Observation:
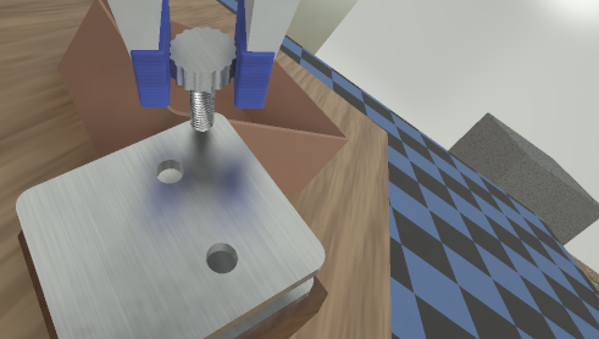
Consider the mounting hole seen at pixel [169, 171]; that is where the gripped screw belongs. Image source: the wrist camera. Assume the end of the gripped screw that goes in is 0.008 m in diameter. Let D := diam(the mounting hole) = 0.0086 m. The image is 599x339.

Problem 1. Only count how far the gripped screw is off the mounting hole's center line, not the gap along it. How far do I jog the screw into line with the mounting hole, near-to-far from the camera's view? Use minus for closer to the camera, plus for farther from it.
-16.3 mm

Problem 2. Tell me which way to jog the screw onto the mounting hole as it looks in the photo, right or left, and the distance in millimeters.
Left, 10.6 millimeters

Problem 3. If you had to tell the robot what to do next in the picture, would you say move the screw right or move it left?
I'd say move it left.

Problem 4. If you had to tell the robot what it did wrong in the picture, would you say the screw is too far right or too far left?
I'd say it's too far right.
